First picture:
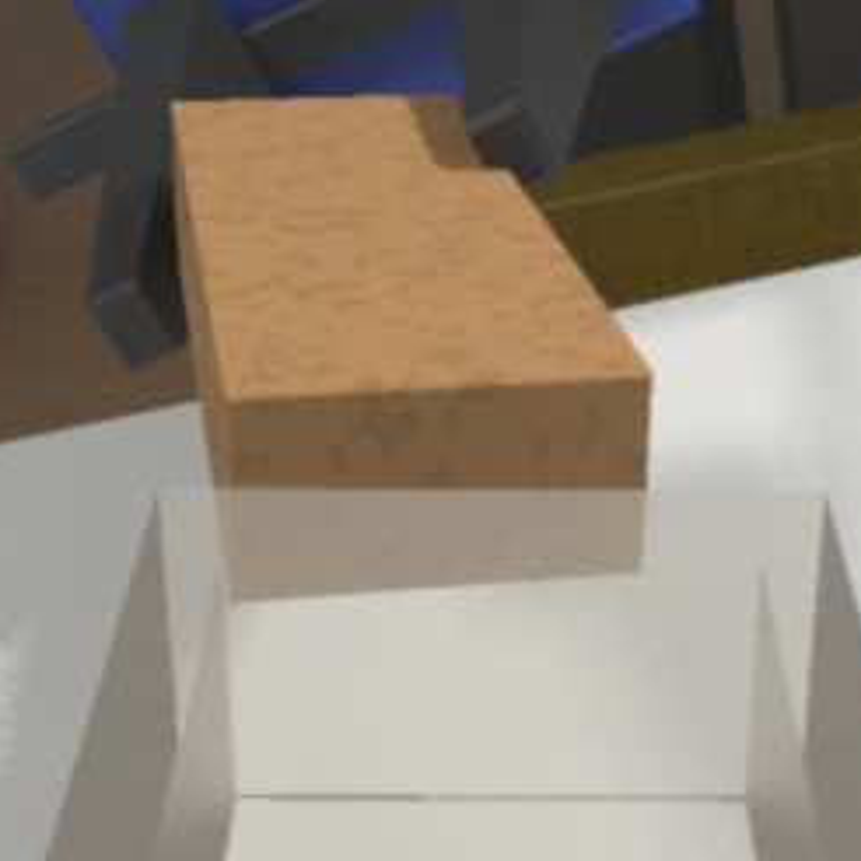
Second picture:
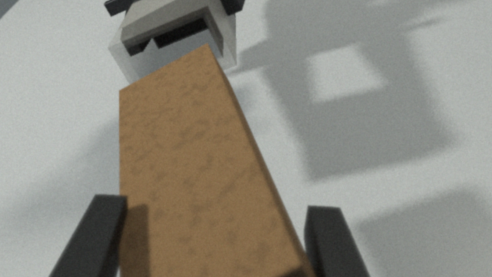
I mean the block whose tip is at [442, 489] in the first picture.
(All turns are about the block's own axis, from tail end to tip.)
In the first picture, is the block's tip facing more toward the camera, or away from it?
Toward
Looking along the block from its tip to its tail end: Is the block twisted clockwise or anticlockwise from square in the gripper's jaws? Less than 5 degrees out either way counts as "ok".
Clockwise
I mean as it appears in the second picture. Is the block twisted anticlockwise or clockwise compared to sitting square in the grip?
Anticlockwise
